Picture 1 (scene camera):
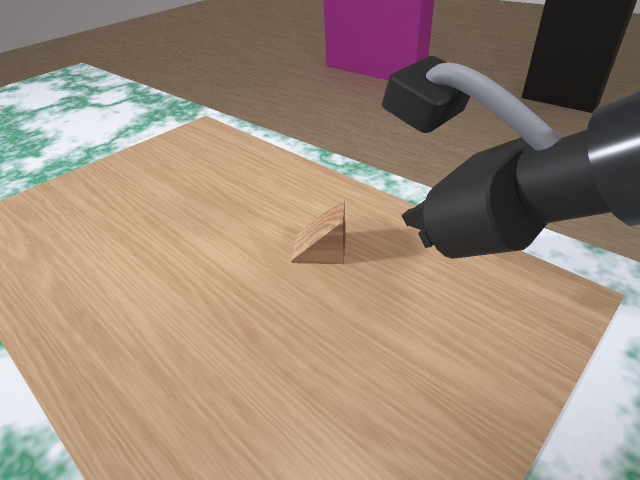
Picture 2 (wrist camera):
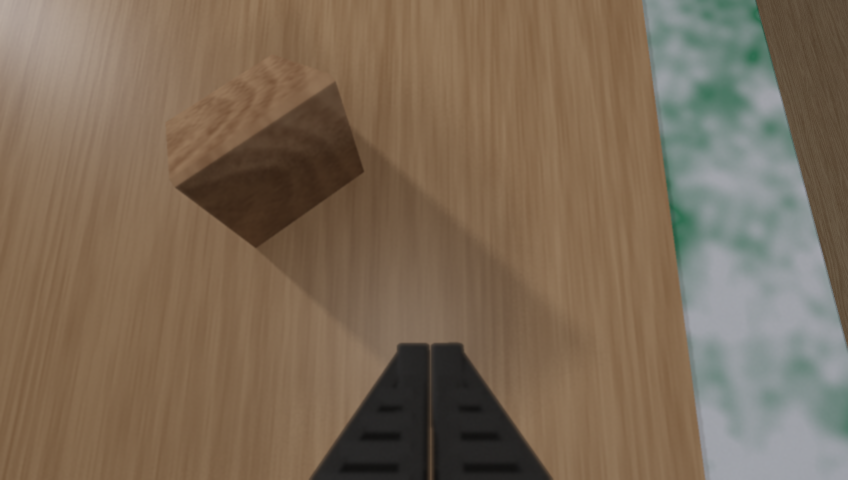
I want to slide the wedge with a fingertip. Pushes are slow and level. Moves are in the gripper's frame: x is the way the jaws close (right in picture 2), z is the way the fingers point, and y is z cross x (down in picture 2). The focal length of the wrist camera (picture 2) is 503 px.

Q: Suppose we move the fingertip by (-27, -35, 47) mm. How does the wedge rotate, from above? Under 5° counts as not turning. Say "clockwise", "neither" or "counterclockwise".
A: counterclockwise

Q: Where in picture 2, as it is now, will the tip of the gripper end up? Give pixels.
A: (299, 74)

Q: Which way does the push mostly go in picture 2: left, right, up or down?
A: up
